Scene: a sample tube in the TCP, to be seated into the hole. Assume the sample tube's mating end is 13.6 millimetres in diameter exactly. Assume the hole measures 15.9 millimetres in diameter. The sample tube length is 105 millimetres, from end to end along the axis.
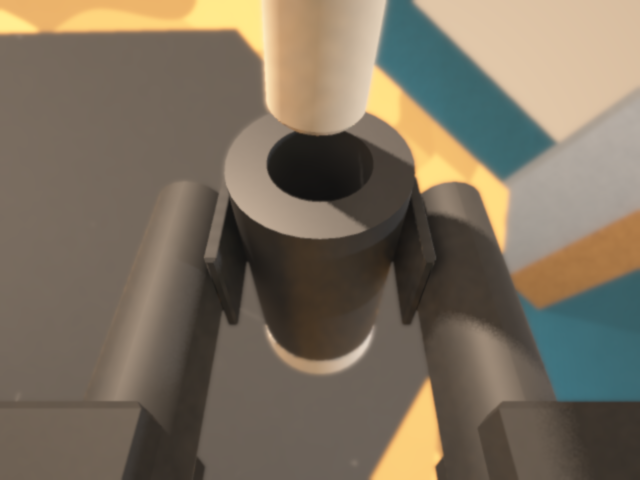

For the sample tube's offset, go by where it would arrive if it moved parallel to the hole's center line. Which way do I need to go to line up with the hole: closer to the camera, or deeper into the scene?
Closer to the camera.
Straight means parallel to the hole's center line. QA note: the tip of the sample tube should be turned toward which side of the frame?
Right
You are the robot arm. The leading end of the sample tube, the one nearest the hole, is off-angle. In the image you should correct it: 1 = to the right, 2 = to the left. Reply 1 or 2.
1
